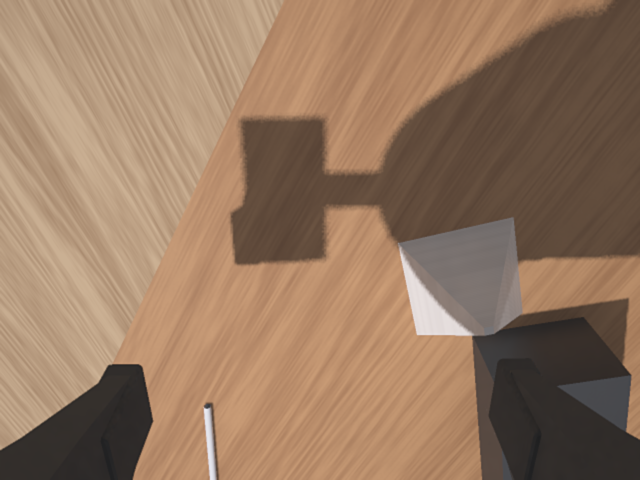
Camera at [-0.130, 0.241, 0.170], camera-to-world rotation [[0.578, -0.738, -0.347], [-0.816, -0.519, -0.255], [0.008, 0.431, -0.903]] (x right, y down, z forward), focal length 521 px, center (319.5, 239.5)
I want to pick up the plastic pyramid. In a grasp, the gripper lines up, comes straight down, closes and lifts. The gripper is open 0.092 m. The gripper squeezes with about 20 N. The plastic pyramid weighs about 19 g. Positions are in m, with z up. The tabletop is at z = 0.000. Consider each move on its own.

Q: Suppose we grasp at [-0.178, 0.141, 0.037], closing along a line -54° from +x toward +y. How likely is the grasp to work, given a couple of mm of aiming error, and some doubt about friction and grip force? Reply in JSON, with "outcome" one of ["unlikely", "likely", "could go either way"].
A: {"outcome": "unlikely"}

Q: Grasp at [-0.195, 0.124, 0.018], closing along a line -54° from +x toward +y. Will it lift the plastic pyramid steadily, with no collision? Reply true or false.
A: false

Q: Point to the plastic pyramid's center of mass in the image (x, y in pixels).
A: [468, 291]
